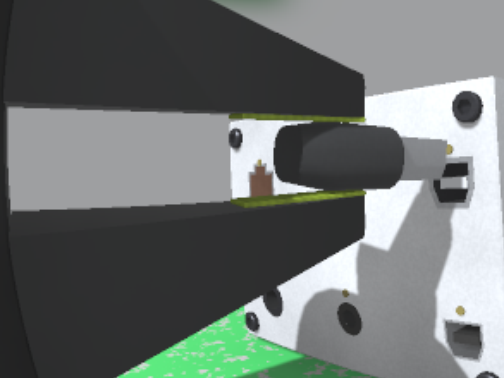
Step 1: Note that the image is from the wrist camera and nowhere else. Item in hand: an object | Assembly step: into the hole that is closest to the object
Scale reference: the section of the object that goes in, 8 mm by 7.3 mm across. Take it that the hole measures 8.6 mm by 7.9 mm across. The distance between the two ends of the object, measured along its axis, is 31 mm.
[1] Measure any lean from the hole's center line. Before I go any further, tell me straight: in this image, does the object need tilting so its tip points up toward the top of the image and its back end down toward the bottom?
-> Yes
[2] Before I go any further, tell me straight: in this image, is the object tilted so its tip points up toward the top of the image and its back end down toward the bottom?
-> No
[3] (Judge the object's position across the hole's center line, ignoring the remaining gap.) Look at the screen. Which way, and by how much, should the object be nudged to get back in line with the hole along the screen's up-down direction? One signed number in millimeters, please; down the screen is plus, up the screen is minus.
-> +4.8 mm
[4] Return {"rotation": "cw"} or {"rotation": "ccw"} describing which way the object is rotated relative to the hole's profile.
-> {"rotation": "cw"}
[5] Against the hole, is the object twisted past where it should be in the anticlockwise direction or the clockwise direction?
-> clockwise
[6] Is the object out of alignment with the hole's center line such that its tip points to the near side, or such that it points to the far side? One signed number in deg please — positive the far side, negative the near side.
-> -8
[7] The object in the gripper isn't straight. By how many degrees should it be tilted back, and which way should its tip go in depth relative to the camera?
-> 8°, tip away from the camera
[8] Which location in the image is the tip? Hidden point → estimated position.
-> x=431, y=159
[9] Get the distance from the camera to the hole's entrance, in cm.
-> 9.5 cm
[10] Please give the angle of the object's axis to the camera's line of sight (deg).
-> 44
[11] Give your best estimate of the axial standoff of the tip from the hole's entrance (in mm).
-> 5.9
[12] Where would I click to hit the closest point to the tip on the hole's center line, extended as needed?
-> x=433, y=184
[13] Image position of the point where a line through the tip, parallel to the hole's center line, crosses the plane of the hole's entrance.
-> x=449, y=158
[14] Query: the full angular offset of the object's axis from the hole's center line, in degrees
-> 8
